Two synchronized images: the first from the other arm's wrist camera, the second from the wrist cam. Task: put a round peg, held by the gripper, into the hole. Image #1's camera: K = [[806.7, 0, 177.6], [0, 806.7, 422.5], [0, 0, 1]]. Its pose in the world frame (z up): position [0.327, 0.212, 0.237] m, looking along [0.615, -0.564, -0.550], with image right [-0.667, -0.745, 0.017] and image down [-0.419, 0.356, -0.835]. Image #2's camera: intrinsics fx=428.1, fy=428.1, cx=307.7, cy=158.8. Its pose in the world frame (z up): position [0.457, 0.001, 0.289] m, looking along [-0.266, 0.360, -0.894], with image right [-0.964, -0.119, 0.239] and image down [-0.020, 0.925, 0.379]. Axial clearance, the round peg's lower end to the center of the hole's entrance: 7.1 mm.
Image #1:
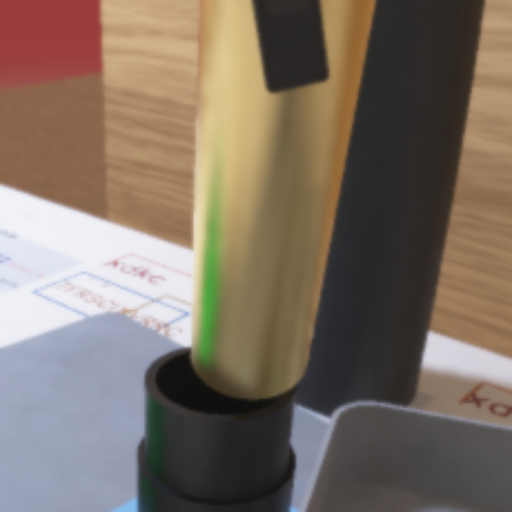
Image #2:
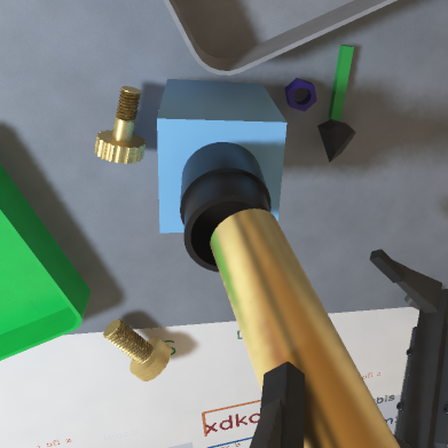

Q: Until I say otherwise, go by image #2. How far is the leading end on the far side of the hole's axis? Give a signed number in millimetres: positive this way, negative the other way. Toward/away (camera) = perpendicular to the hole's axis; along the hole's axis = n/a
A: -3
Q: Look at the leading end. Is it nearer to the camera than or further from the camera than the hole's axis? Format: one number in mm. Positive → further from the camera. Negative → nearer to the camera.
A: -3
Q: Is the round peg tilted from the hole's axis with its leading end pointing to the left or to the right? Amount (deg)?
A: 10 deg left
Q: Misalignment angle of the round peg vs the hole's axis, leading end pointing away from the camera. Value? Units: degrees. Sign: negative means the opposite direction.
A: -15
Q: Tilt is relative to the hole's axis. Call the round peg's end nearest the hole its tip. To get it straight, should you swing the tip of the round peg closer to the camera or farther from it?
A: farther
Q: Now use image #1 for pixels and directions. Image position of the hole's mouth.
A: (220, 379)
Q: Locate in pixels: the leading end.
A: (248, 355)
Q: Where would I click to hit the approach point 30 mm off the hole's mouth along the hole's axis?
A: (226, 258)
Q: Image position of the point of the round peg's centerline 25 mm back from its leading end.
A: (257, 270)
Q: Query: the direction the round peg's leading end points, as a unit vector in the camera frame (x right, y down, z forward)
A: [0.00, 0.63, 0.78]
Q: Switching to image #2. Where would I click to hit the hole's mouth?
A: (230, 235)
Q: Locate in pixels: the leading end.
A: (245, 235)
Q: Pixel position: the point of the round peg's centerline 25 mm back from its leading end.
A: (267, 286)
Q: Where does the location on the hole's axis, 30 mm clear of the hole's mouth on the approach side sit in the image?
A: (237, 283)
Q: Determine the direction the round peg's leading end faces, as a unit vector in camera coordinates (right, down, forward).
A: [-0.41, -0.56, 0.72]
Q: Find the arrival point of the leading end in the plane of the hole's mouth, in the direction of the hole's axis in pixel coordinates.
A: (243, 226)
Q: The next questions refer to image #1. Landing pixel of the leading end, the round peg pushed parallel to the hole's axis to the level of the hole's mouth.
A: (246, 381)
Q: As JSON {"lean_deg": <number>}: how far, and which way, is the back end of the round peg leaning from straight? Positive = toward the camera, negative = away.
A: {"lean_deg": 18}
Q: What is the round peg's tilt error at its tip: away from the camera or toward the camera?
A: The tip is off by 18° away from the camera.
